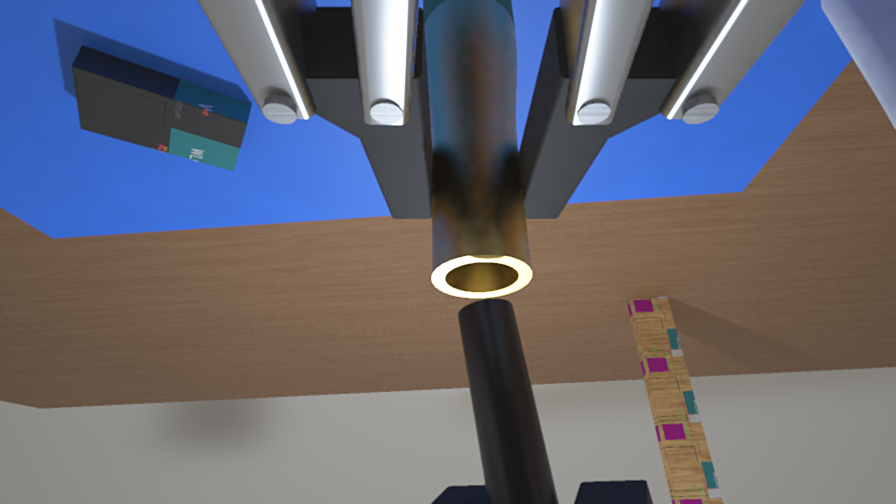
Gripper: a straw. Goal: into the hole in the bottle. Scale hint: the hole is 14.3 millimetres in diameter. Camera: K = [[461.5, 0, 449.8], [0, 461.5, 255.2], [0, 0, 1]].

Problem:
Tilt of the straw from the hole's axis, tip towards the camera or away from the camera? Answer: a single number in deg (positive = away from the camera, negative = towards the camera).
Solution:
3
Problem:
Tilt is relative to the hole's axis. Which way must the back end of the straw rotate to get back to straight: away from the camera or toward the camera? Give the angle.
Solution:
Away from the camera, 3°
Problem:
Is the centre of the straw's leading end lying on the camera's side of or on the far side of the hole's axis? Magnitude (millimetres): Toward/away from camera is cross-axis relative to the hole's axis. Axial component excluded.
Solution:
camera's side, 2 mm
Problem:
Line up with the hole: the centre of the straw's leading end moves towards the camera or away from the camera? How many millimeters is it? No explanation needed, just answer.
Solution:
away, 2 mm
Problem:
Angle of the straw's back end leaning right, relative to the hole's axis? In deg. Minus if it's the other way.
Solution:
7
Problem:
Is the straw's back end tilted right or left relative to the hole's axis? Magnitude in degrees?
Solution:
right, 7 degrees
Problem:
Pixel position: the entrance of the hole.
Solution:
(481, 278)
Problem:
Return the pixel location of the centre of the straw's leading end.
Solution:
(485, 311)
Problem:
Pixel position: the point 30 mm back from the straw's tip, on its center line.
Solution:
(521, 497)
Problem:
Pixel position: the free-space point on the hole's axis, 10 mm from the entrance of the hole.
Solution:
(484, 328)
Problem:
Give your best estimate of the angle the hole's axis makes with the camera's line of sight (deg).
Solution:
65 degrees
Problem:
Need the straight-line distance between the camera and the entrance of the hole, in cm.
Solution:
8.9 cm
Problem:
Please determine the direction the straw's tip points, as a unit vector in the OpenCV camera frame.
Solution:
[-0.14, -0.84, 0.52]
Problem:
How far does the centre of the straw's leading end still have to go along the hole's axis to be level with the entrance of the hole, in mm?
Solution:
8 mm
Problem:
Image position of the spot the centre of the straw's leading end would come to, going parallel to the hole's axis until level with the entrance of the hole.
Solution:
(483, 273)
